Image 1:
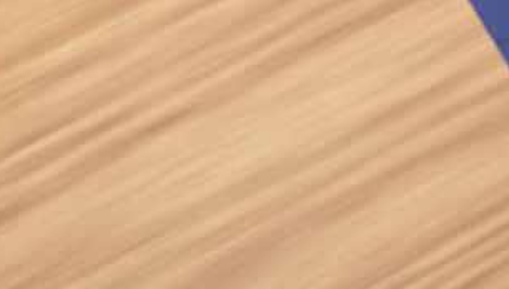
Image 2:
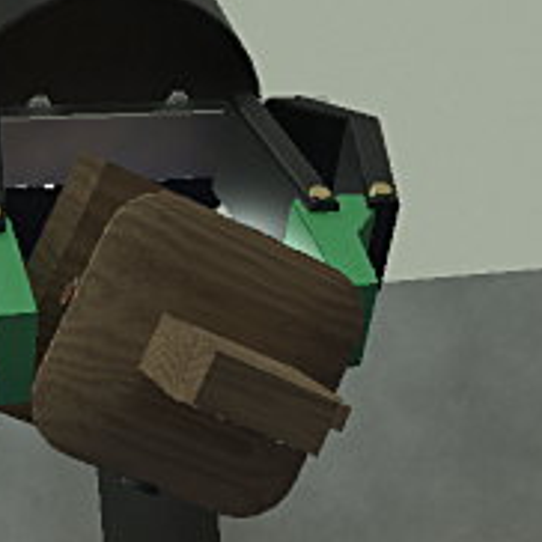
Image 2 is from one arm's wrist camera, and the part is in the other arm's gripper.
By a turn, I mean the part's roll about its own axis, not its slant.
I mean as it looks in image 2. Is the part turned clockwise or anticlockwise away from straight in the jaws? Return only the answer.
clockwise

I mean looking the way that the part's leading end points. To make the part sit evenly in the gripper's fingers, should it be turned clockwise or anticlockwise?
clockwise

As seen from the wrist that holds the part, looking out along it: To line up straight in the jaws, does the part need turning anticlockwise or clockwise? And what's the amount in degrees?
27° clockwise
